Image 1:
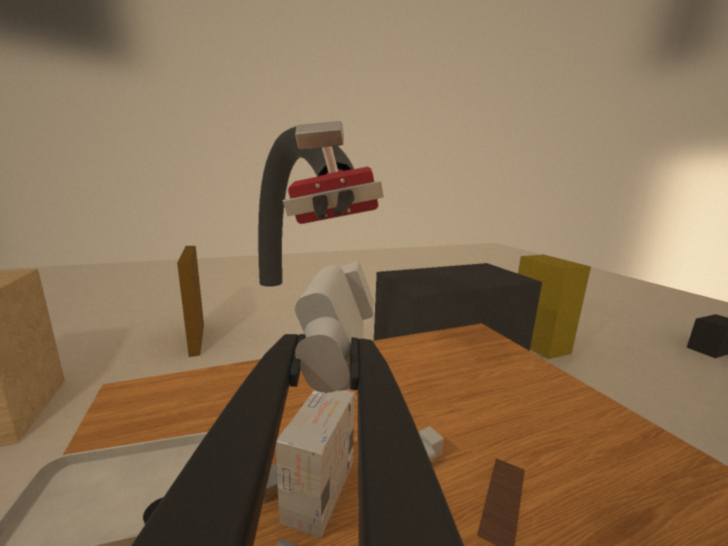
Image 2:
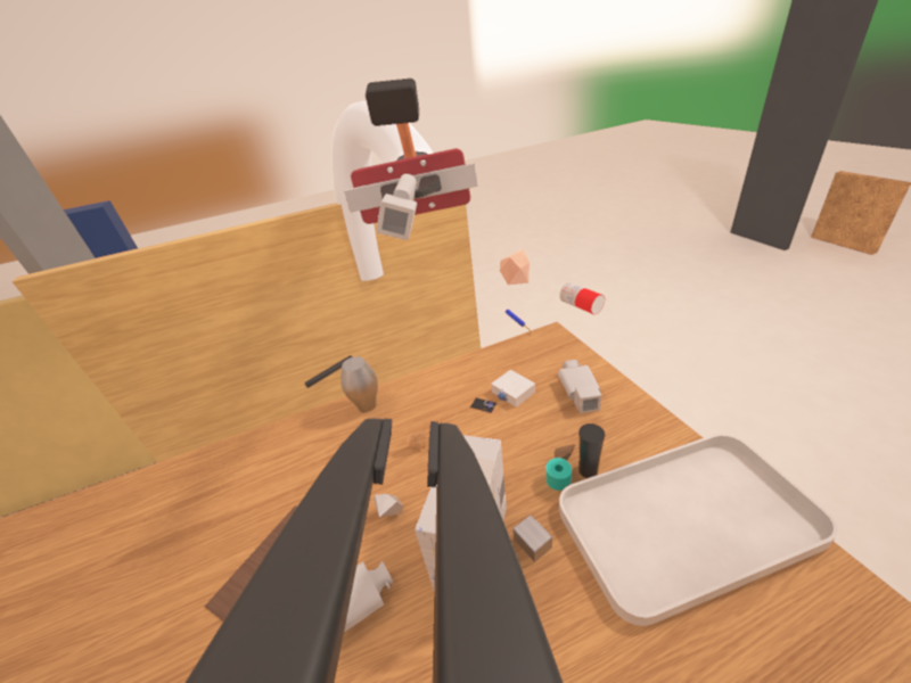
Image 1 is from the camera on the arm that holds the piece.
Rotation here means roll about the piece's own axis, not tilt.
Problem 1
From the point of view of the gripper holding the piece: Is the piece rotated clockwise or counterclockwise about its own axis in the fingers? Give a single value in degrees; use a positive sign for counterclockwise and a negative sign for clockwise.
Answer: 25.0

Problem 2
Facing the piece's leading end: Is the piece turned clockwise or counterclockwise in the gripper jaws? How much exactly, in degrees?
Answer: Clockwise, 25.0°
